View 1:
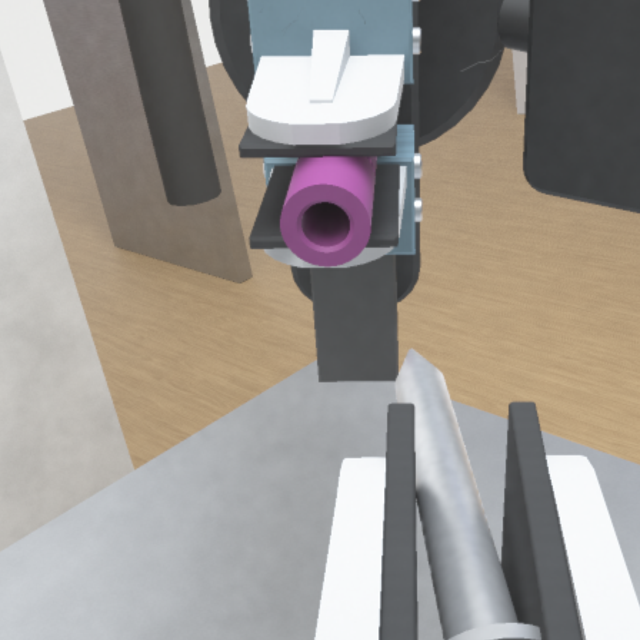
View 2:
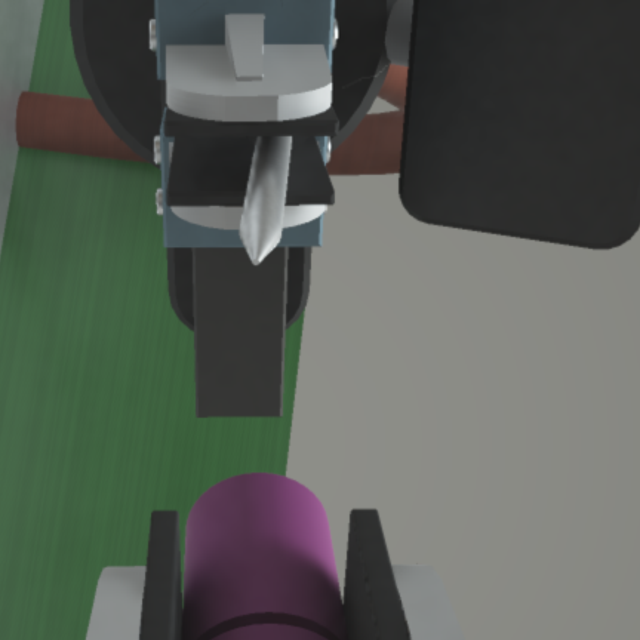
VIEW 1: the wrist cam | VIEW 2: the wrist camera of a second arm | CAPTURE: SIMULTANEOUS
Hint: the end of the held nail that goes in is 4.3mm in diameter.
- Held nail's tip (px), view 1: (411, 352)
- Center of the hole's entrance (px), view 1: (325, 226)
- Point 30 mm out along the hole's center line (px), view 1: (298, 366)
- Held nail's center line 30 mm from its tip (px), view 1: (465, 570)
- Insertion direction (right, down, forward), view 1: [-0.01, -0.50, 0.86]
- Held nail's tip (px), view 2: (255, 261)
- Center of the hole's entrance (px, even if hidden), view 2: (257, 532)
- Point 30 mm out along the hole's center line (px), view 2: (245, 354)
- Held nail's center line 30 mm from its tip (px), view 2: (273, 146)
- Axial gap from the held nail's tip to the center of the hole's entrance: 29 mm
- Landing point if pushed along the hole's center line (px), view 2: (271, 414)
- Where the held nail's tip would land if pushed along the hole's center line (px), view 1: (411, 218)
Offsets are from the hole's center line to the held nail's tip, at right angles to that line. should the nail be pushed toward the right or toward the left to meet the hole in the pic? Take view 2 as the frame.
toward the left
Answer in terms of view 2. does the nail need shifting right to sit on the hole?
no
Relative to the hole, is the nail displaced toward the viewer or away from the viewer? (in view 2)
Toward the viewer
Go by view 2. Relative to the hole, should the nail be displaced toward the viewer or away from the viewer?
Away from the viewer
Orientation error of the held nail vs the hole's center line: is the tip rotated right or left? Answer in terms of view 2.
Left
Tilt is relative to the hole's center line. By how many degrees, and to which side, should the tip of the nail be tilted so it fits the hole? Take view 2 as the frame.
7° to the right
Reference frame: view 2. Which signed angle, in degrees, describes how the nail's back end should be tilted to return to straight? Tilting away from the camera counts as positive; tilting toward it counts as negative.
+6°
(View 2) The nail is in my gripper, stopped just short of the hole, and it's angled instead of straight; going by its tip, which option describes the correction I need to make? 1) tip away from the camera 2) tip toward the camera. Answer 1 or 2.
2
